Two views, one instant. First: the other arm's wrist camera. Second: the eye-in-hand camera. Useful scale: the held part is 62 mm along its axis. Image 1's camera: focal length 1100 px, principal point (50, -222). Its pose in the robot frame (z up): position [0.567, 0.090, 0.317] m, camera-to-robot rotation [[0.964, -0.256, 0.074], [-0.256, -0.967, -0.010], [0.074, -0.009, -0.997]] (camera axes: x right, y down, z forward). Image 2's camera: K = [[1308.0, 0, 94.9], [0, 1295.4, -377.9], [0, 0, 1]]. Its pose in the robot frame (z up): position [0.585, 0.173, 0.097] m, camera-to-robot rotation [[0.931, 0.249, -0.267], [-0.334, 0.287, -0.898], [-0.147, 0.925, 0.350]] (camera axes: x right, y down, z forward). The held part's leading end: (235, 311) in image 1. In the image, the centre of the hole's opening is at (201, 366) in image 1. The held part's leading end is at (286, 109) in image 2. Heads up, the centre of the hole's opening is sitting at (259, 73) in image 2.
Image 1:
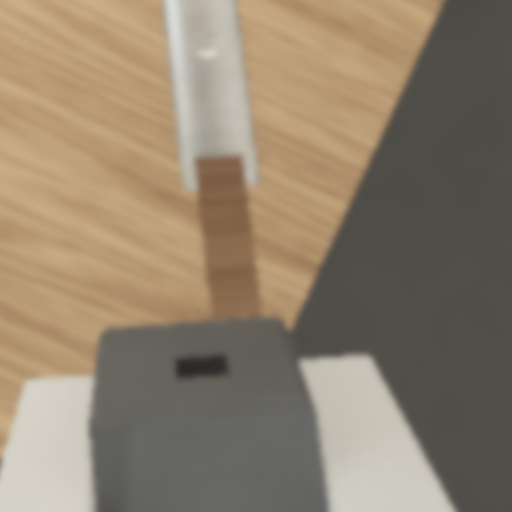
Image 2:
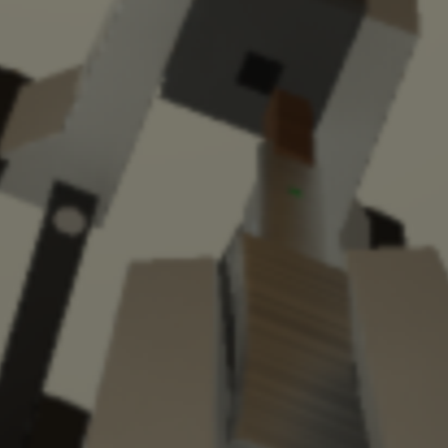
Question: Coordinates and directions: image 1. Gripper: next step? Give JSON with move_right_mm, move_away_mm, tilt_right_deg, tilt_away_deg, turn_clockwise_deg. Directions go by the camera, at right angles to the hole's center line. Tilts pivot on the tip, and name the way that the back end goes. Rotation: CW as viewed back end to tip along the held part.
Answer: {"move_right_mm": -4.0, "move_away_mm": 0.5, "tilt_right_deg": 0, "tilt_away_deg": -4, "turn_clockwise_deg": 0}
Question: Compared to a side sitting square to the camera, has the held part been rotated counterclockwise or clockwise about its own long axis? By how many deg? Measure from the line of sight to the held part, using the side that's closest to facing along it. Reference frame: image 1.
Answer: Unclear from this view: somewhere between 3° clockwise and 31° counterclockwise. I'd look again from closer, or from another side.
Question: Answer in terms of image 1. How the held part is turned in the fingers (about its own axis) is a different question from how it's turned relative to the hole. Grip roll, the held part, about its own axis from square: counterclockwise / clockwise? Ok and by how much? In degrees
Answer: Can't tell exactly from this view: somewhere between 47° clockwise and 16° clockwise. I'd look again from closer, or from another side.
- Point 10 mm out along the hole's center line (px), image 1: (189, 260)
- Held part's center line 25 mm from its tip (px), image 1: (204, 51)
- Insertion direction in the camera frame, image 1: [0.10, 0.98, -0.15]
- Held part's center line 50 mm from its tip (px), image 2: (296, 382)
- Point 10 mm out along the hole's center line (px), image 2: (257, 115)
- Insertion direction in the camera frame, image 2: [0.15, -0.19, 0.97]
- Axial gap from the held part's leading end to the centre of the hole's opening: 5 mm
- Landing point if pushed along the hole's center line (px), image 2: (286, 88)
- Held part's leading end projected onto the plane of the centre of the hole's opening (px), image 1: (242, 365)
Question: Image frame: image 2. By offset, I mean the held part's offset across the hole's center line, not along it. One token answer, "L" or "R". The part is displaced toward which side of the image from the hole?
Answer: R
